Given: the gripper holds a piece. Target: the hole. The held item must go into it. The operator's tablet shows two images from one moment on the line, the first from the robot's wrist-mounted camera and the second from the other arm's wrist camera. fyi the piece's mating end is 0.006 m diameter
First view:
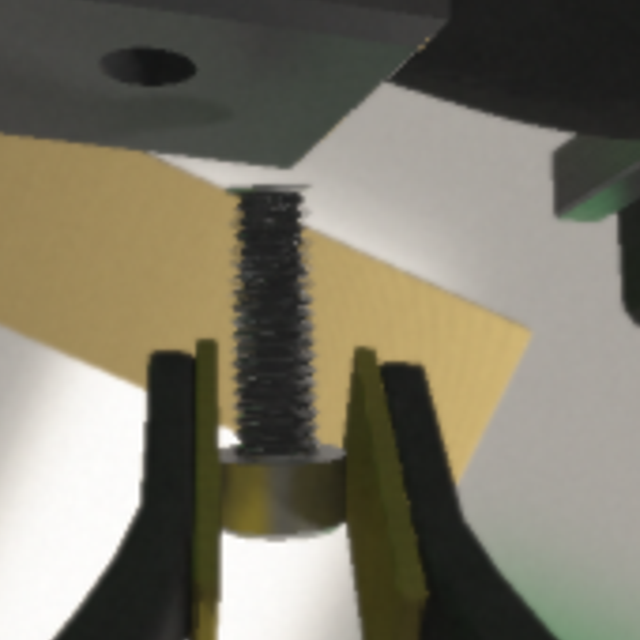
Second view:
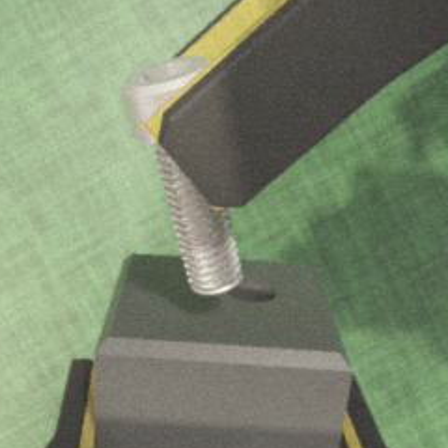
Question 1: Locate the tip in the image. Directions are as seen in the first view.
(269, 185)
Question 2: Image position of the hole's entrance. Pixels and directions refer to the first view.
(147, 67)
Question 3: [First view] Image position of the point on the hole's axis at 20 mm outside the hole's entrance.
(130, 377)
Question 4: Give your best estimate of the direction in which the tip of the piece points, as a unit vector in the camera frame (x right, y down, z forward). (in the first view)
[-0.03, -1.00, -0.05]
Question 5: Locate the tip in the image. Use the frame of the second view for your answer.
(216, 280)
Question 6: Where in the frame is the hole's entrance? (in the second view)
(251, 291)
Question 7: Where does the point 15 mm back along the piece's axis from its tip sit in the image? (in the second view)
(185, 153)
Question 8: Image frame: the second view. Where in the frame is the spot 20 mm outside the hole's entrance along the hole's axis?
(267, 129)
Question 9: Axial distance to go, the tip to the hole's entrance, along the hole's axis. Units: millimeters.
5.2 mm
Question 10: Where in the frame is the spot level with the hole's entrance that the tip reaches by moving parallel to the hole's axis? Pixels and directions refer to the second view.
(212, 323)
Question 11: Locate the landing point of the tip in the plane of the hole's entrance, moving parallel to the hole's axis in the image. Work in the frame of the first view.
(271, 112)
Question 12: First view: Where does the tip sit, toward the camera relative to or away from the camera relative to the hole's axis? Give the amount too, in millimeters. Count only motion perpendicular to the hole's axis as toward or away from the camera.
7.1 mm away
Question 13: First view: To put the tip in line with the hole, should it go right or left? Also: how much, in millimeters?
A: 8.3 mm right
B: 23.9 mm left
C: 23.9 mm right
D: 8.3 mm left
D
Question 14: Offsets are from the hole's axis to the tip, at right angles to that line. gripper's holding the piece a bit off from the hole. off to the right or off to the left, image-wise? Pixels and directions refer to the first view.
to the right
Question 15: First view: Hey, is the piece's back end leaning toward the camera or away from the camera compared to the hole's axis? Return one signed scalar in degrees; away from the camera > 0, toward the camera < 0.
18
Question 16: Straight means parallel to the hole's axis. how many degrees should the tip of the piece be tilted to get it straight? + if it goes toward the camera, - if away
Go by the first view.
-18°
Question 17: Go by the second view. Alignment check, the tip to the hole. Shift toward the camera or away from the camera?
away
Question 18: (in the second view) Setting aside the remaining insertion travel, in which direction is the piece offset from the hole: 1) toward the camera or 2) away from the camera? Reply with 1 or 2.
1
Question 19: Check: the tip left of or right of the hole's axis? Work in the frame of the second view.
left
